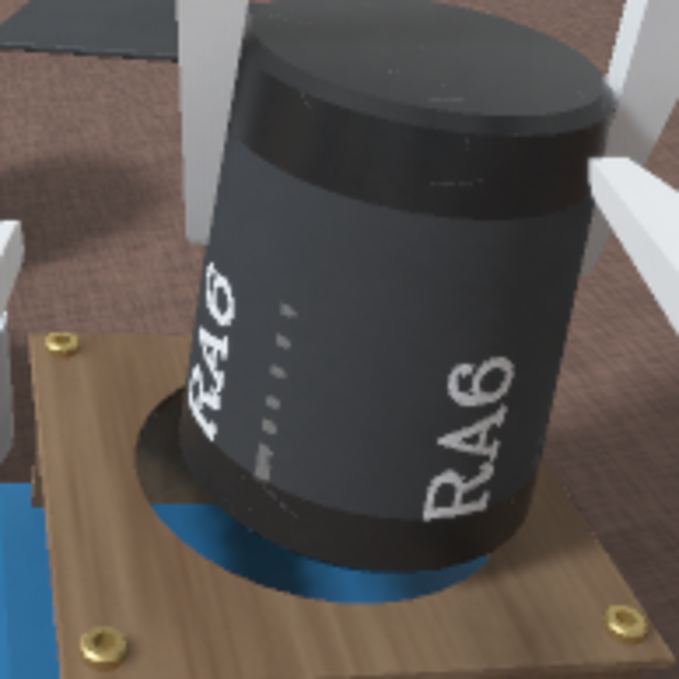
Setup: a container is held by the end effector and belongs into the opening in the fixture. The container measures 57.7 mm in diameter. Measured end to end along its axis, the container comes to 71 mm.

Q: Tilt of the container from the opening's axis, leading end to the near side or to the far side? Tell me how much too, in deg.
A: 0 degrees
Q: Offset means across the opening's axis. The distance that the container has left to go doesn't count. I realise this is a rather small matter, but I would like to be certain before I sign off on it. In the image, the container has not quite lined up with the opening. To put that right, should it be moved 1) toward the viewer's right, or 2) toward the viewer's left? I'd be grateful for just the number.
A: 2
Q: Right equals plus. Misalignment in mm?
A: 4.9 mm
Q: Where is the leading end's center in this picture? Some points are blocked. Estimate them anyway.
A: (353, 458)
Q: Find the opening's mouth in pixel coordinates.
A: (320, 469)
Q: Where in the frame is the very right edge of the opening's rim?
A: (506, 510)
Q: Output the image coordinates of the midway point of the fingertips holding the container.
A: (388, 254)
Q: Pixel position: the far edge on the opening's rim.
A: (339, 372)
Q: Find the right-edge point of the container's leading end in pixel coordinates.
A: (517, 494)
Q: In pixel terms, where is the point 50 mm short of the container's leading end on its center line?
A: (403, 174)
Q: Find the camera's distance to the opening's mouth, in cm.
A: 24.2 cm
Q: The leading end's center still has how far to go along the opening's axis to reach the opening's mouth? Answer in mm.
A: 2.4 mm
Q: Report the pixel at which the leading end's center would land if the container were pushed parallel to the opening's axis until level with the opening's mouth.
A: (351, 471)
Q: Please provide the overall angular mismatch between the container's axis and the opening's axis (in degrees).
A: 0 degrees
